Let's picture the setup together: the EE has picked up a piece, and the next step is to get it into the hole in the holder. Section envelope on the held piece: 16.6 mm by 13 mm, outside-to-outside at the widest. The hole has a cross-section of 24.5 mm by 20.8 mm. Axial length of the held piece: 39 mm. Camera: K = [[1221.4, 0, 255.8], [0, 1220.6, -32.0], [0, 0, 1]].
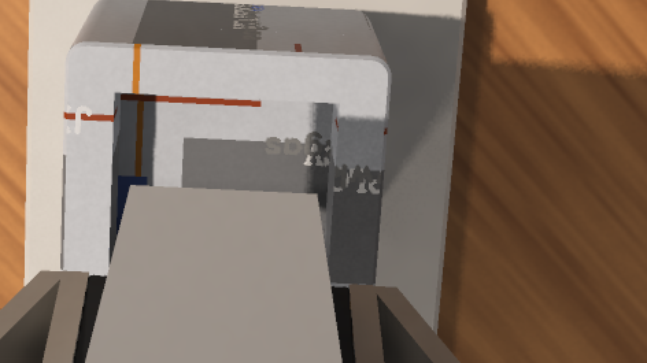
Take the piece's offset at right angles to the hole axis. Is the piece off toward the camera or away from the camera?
toward the camera
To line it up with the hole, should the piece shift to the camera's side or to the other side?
the other side
